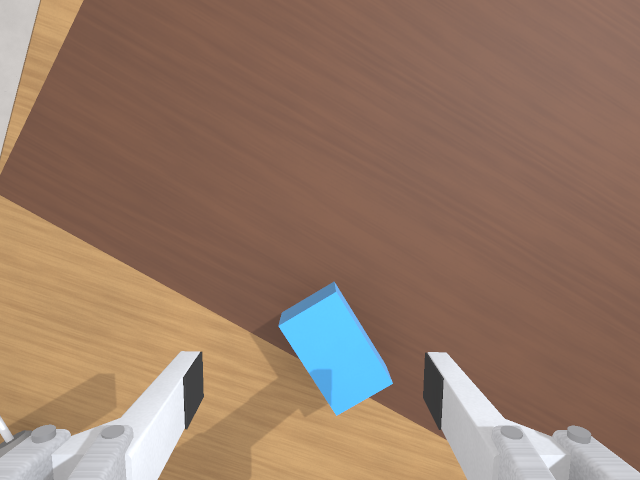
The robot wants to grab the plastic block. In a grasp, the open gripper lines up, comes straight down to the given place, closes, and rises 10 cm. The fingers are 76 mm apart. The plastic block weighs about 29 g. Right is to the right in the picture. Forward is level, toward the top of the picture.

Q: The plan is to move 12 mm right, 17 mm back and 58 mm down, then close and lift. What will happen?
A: It's held firmly, and lifts cleanly.

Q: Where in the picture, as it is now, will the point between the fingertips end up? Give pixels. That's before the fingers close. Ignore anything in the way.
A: [339, 353]

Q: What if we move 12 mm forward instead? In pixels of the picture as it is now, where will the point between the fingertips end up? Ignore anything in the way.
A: [313, 341]

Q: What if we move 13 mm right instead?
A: [351, 374]

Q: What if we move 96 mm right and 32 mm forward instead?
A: [599, 283]

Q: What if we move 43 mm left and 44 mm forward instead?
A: [182, 248]

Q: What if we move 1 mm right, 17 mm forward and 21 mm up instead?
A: [317, 352]

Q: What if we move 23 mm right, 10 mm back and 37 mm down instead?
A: [368, 358]
